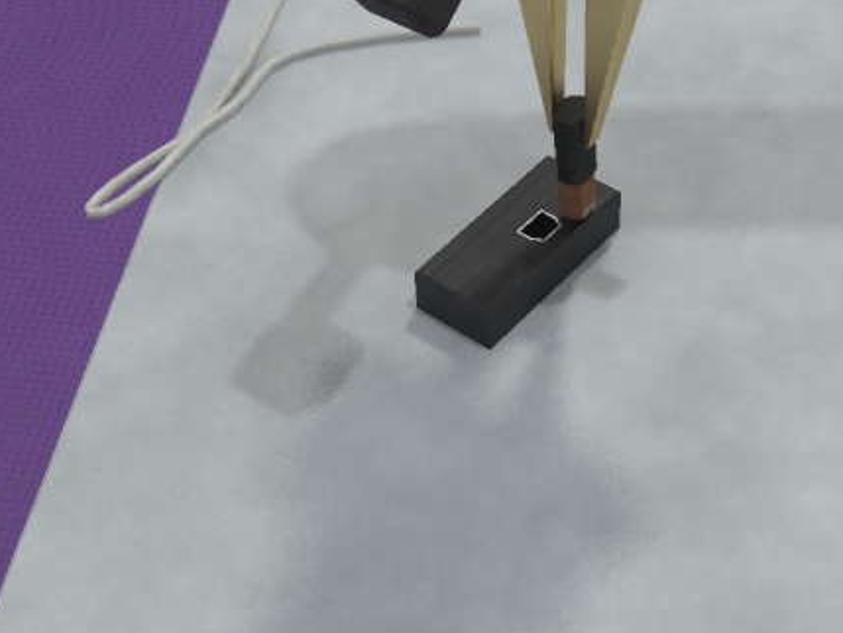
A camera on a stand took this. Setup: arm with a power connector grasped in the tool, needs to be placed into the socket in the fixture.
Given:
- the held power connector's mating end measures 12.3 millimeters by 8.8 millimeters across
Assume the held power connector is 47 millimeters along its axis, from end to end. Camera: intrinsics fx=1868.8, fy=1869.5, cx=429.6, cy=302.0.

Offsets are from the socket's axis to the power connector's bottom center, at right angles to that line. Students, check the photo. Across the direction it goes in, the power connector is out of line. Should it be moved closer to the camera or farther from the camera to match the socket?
Closer

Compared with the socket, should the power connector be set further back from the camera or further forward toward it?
Further forward

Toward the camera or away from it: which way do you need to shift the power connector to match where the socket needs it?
Toward

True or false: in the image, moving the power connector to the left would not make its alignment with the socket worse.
True

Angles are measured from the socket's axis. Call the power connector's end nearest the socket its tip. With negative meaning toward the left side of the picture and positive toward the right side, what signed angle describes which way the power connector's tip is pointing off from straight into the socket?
+4°

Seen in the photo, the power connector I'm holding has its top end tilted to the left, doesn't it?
Yes
